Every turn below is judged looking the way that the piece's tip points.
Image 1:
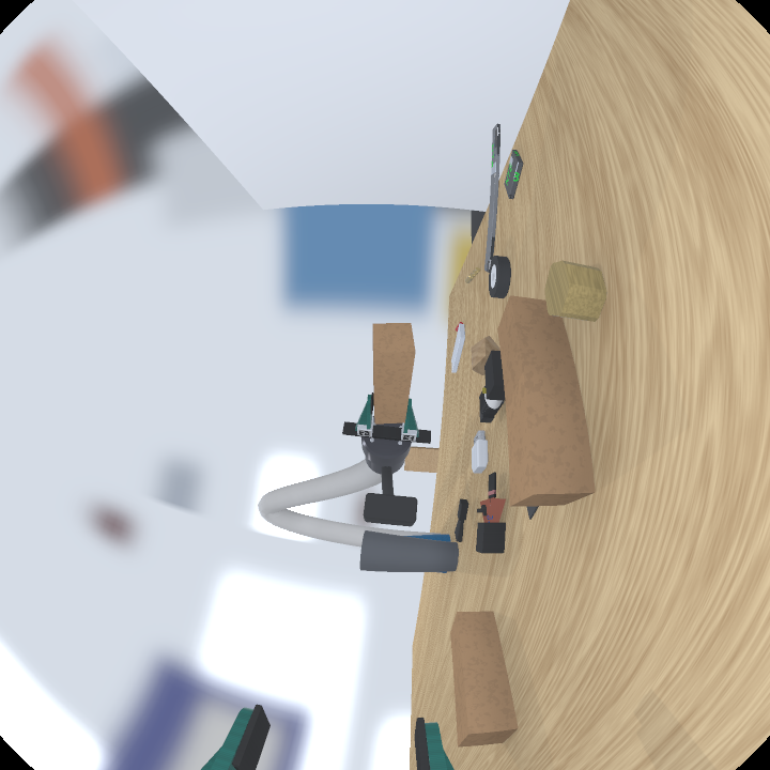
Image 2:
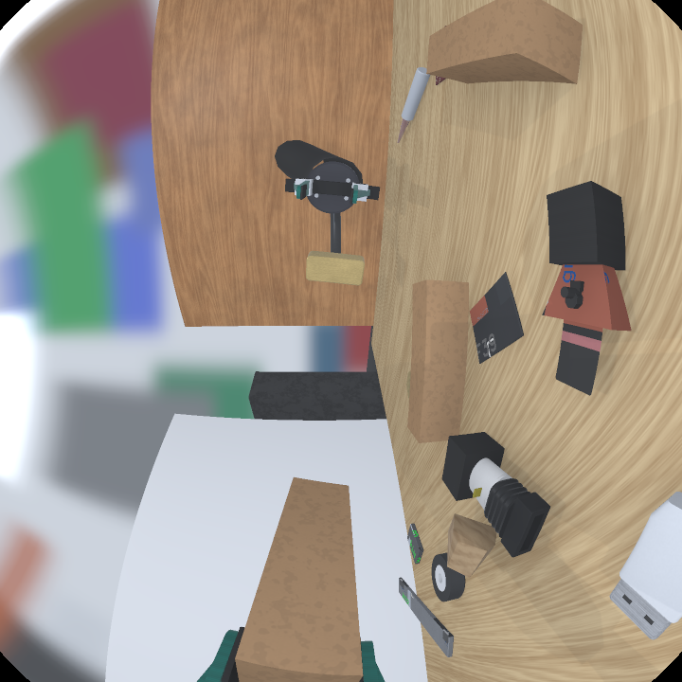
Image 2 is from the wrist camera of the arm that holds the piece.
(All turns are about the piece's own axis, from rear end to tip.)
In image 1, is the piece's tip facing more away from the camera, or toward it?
toward
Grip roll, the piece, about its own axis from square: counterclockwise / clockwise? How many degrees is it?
clockwise, 9.1 degrees
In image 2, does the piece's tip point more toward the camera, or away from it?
away
